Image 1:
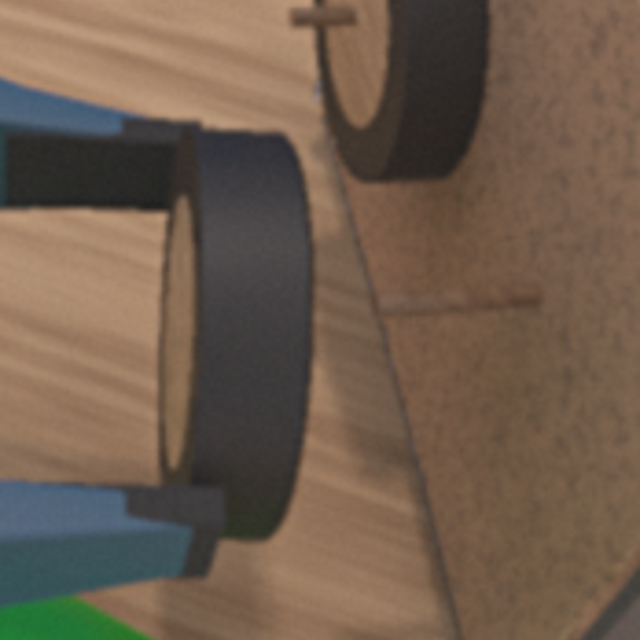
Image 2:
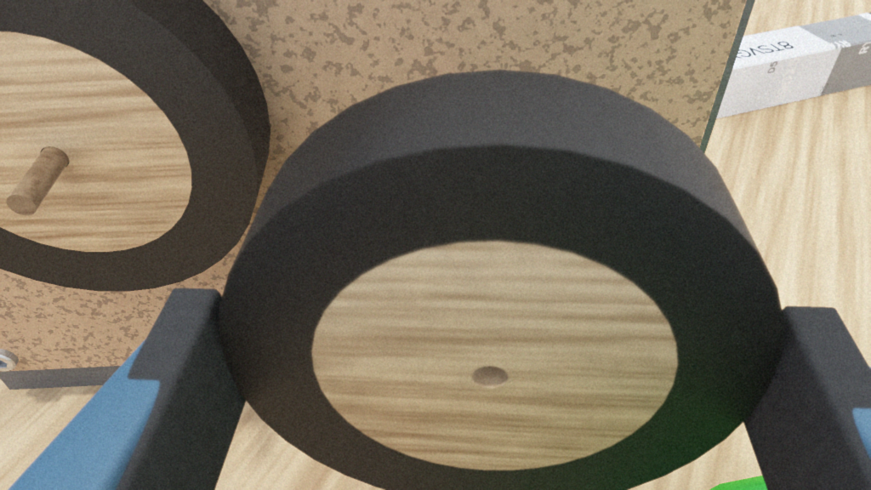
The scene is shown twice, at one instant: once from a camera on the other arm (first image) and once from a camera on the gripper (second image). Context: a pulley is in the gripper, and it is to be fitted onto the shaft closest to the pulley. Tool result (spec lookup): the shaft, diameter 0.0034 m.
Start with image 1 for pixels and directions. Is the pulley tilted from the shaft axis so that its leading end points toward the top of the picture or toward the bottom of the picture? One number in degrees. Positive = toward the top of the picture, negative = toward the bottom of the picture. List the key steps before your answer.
Leading end at (274, 336)
10 mm back along its center line: (200, 333)
If it were straight, that would be at (200, 342)
The difference has a component of 8.4 px toward the top of the picture
At about 7.53 px/mm, that's 8.4 / 7.53 = 1.1 mm
Its back end leans asin(1.1 / 10) = 6° that way, so its leading end points toward the bottom of the picture
So: -6
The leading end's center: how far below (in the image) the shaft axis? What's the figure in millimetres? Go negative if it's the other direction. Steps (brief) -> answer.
Leading end at (274, 336), shaft at (375, 306)
Gap along the axis ≈ 13.3 mm
Pushed straight on, it lands at (369, 329)
Its miss has a component of 23.0 px toward the bottom of the picture
Scale that way ≈ 7.45 px/mm
Offset = 23.0 / 7.45 = 3.1 mm
So: 3.1
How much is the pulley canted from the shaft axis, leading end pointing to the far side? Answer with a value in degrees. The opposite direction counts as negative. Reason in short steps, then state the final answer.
If it were straight, the pulley would be seen about 78° from end-on
It's seen about 80° from end-on
Its back end leans 80 - 78 = 2° to the far side, so its leading end points to the near side
So: -2
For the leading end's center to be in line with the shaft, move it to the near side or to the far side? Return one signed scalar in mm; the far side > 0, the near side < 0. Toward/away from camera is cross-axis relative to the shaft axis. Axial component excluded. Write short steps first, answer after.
Image 1: leading end at (274, 336), shaft at (375, 306)
Image 2: leading end at (490, 286), shaft at (477, 184)
Let g be the gap along the axis, d the offset away from image 1's camera, and s the offset downward in image 1
s ≈ 3.1 mm
In image 1 it looks 13.8 mm out along the axis: 0.96 g + 0.28 d = 13.8
In image 2 it looks -0.3 mm across the axis (right is positive): -0.68 d + 0.73 s = -0.3
Solving: g = 13.3 mm, d = 3.8 mm
So: -3.8
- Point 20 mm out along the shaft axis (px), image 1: (228, 316)
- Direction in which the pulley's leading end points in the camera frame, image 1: [1.00, 0.03, 0.04]
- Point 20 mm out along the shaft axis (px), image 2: (495, 302)
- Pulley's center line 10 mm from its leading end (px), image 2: (490, 353)
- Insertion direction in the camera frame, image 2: [-0.04, -0.68, 0.73]
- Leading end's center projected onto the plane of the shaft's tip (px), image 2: (479, 213)
